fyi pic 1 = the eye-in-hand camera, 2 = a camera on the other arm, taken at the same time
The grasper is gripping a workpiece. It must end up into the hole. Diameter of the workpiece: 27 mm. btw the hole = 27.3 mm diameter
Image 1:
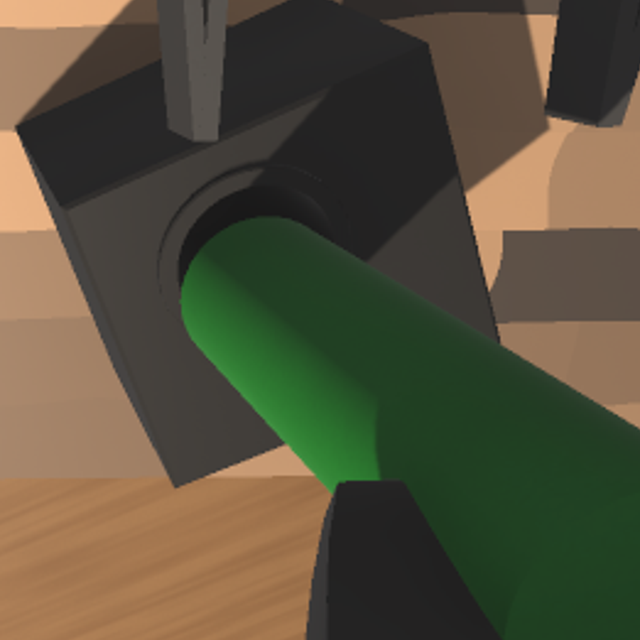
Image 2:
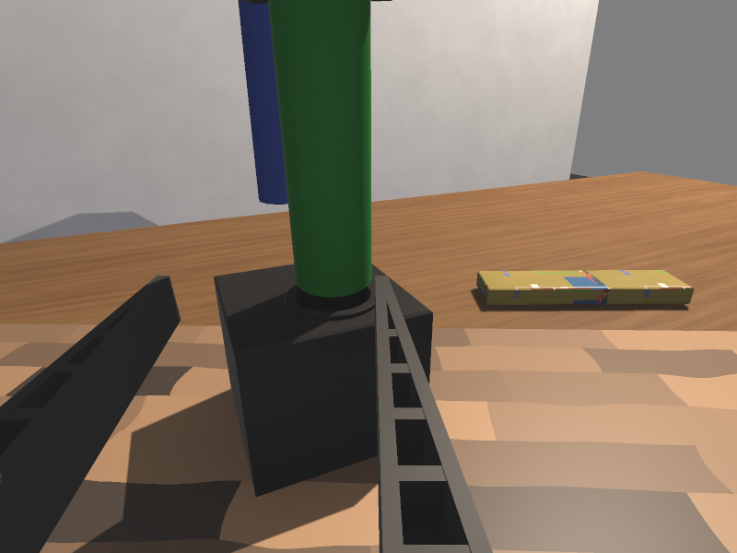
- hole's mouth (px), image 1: [255, 261]
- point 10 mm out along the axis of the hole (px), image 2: [331, 267]
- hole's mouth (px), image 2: [332, 293]
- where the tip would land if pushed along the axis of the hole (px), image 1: [251, 284]
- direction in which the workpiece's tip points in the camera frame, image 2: [0.01, 0.88, 0.48]
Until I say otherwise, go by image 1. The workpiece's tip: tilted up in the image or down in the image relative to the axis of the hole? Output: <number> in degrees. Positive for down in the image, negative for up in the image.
6
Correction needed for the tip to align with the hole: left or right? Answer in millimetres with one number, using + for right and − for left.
0.2
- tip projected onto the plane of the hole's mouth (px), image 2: [334, 288]
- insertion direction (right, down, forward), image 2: [0.01, 0.92, 0.38]
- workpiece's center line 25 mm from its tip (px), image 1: [312, 338]
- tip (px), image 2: [333, 277]
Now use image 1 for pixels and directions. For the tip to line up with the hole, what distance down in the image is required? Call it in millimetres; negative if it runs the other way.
-4.4
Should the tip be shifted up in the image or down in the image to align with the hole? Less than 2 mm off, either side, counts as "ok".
up
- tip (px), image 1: [258, 294]
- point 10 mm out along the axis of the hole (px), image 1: [275, 282]
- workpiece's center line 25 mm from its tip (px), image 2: [330, 211]
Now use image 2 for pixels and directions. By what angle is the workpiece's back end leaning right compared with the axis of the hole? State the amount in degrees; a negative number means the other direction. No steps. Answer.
0
